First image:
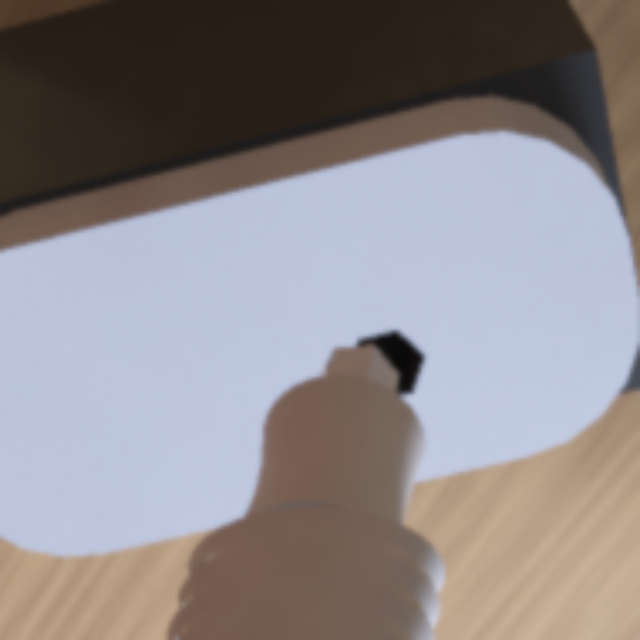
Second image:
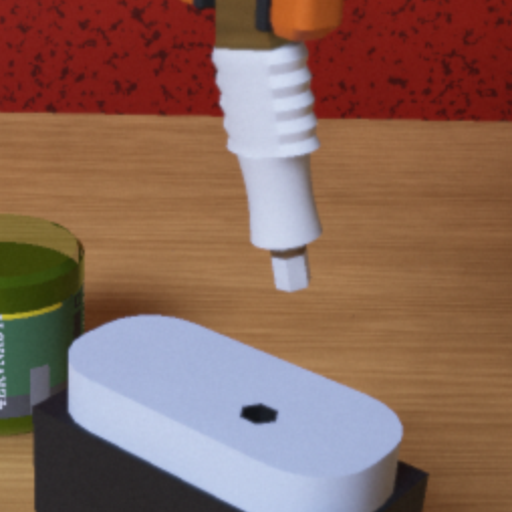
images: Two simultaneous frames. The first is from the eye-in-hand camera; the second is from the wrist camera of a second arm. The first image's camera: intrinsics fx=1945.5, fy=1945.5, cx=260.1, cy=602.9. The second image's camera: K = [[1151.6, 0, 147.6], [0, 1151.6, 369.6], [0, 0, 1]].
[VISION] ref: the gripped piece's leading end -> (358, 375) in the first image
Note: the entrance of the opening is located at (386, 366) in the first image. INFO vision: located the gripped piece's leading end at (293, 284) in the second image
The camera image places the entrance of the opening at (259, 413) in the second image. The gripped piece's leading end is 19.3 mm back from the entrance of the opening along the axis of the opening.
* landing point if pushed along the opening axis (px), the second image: (282, 392)
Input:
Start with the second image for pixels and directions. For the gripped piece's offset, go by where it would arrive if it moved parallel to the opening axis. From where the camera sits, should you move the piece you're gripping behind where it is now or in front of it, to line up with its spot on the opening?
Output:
In front
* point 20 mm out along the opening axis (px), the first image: (399, 475)
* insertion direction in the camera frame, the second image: [-0.03, 0.87, 0.49]
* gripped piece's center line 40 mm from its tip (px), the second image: (254, 19)
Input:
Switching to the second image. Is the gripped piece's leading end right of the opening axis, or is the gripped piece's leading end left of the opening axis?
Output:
right
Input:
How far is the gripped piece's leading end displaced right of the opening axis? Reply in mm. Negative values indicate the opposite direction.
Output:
3.4
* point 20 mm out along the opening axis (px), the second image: (269, 298)
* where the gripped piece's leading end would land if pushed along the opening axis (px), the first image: (350, 278)
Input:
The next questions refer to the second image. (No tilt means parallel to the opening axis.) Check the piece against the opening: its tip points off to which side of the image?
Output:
Right
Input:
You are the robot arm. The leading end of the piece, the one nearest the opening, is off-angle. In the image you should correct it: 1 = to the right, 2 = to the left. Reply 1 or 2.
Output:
2
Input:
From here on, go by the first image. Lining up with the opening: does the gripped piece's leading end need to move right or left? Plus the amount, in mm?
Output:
right, 2.1 mm
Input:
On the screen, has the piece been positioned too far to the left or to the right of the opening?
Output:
It has been positioned too far to the left.
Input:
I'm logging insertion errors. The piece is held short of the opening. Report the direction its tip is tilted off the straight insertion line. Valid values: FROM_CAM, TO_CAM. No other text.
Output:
TO_CAM
